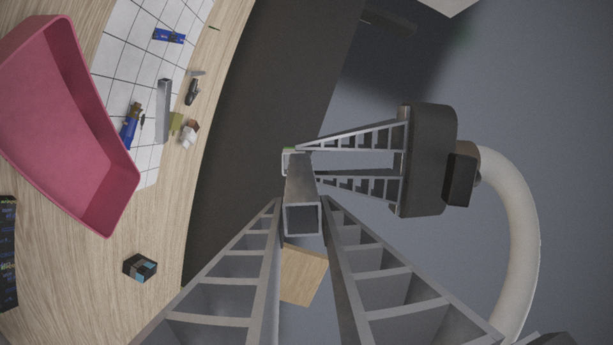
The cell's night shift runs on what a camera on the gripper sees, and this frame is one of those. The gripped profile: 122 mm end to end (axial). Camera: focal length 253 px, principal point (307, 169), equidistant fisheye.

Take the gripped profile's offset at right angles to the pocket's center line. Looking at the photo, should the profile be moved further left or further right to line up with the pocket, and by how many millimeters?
Further left, 6.2 mm
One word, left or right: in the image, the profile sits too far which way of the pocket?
right
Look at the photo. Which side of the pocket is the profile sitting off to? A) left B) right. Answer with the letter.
B
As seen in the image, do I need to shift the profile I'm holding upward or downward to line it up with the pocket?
downward
